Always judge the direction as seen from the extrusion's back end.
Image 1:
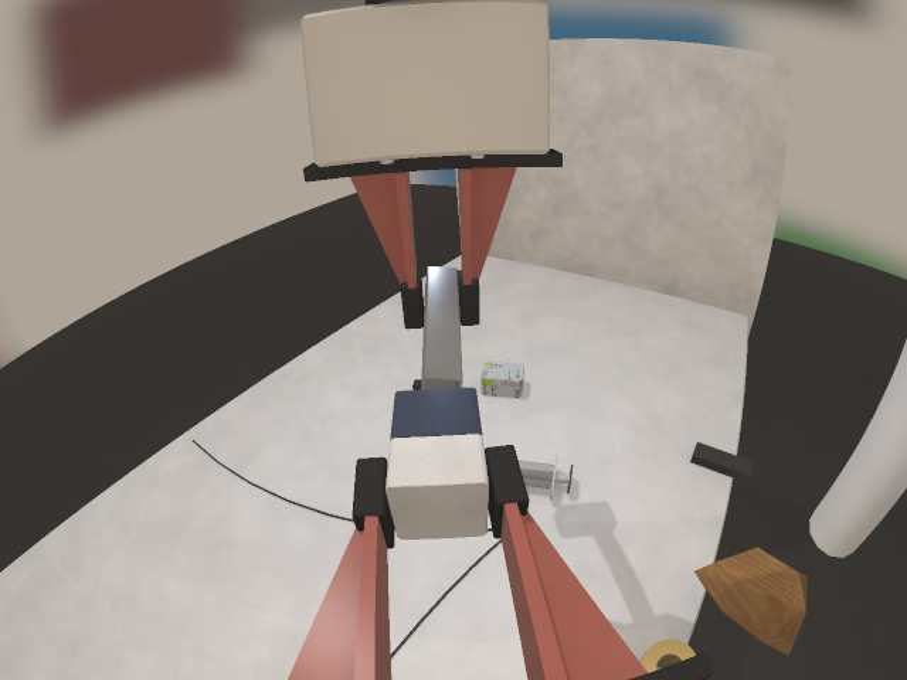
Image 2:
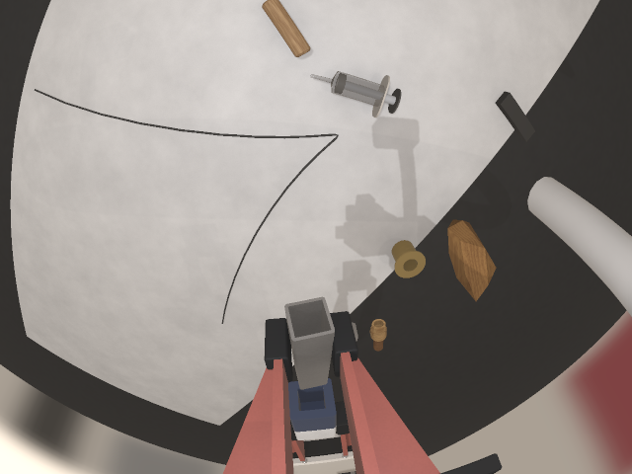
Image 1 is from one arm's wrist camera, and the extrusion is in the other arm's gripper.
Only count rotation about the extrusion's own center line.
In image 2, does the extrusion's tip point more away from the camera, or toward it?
away
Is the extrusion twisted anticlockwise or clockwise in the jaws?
anticlockwise
